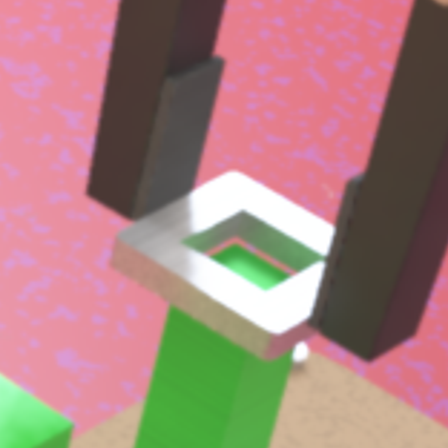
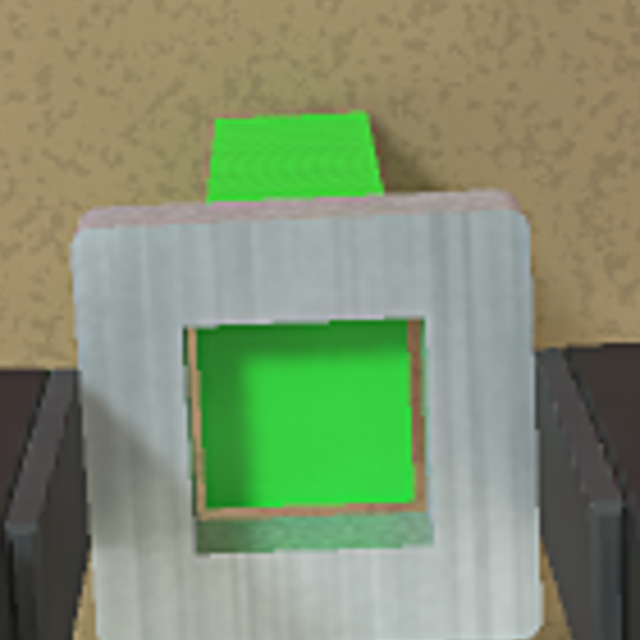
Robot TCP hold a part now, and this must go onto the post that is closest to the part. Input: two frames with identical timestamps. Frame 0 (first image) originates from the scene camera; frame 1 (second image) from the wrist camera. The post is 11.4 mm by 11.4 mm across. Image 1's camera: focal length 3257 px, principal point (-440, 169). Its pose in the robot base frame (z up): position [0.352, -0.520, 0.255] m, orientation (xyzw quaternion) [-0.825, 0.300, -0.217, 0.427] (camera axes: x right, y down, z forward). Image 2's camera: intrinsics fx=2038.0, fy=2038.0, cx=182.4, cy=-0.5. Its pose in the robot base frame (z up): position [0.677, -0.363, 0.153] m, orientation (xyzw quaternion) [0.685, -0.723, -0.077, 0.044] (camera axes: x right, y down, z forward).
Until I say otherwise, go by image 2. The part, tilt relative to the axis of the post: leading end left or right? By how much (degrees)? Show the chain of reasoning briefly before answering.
Leading end at (307, 407)
10 mm back along its center line: (310, 481)
If it were straight, that would be at (310, 481)
The difference has a component of 0.0 px left
At about 20.32 px/mm, that's 0.0 / 20.32 = 0.0 mm
Its tail end leans asin(0.0 / 10) = 0° that way
Final answer: 0 degrees
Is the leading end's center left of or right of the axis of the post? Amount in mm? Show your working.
Leading end at (307, 407), post at (304, 406)
Gap along the axis ≈ 0.2 mm
Pushed straight on, it lands at (307, 406)
Its miss has a component of 2.4 px right
Scale that way ≈ 18.48 px/mm
Offset = 2.4 / 18.48 = 0.1 mm
Final answer: Right, 0.1 mm
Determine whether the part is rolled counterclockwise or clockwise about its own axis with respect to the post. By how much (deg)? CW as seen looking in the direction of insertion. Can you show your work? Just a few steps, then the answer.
Across its leading end, its midline runs from (91, 415) to (525, 398)
Matched to the post, that would run from (91, 415) to (525, 398)
So it's rolled about 0°
Final answer: 0 degrees
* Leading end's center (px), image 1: (246, 280)
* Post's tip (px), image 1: (245, 280)
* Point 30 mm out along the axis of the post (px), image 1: (303, 59)
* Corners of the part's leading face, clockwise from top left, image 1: (104, 265), (226, 201), (388, 294), (268, 364)
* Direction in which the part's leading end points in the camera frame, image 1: [-0.10, 0.83, 0.54]
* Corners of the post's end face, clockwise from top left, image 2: (194, 310), (405, 301), (414, 501), (205, 509)
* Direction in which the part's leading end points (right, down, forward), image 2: [0.04, -0.17, 0.98]
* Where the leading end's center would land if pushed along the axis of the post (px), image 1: (246, 281)
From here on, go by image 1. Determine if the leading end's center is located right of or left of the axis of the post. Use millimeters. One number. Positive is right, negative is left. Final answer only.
+0.1
